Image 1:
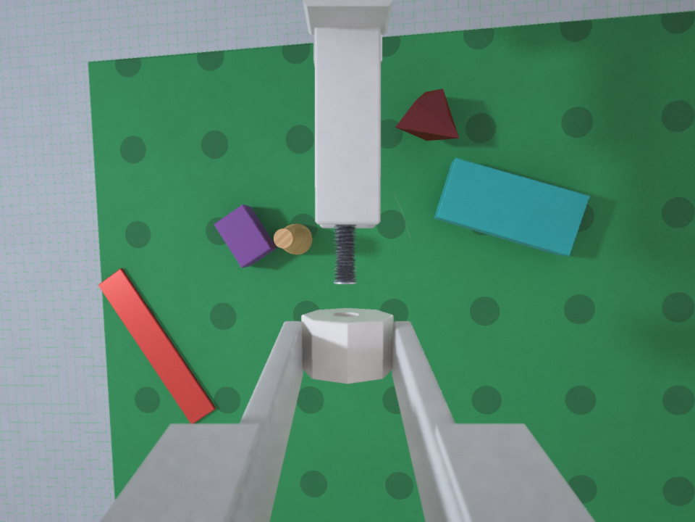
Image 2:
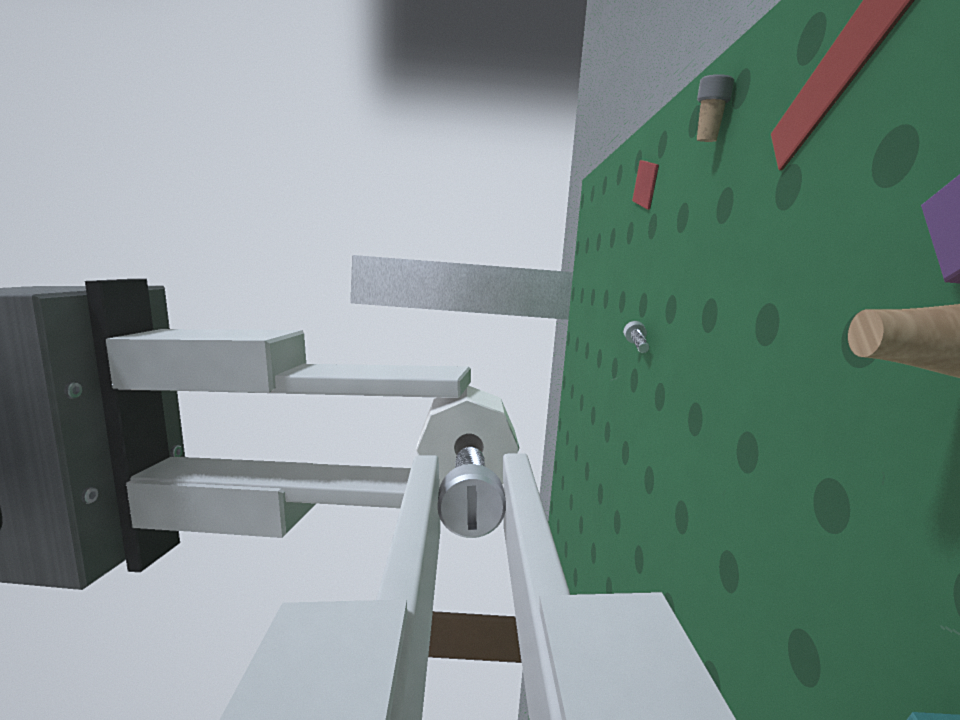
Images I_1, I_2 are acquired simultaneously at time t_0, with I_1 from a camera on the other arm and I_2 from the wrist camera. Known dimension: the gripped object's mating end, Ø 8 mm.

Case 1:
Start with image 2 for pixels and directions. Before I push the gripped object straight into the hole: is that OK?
Yes. It's lined up and straight, so guide it straight in.
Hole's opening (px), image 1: (345, 314)
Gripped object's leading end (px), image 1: (345, 283)
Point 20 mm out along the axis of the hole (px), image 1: (345, 253)
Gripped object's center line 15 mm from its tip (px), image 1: (345, 237)
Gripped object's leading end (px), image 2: (470, 460)
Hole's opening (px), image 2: (468, 447)
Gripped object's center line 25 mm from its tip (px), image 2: (471, 500)
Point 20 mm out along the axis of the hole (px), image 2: (469, 474)
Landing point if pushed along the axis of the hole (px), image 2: (469, 447)
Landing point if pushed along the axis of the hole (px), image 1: (345, 314)
